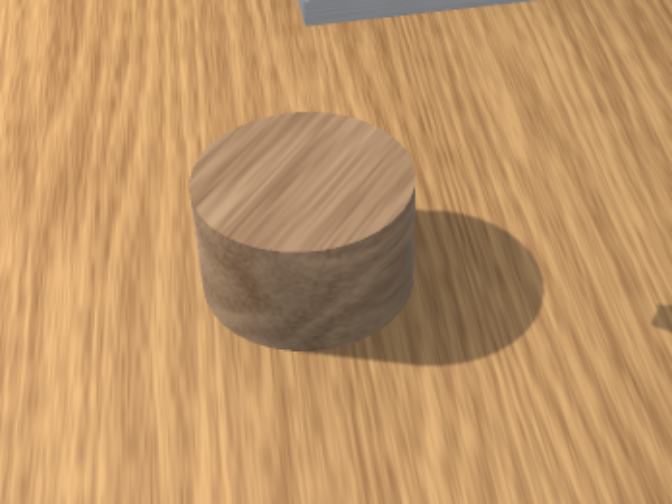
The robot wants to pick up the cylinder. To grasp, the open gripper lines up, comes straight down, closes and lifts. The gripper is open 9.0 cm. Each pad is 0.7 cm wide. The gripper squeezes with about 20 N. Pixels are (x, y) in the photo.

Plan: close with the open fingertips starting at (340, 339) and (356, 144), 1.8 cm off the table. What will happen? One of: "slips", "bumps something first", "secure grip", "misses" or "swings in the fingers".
secure grip
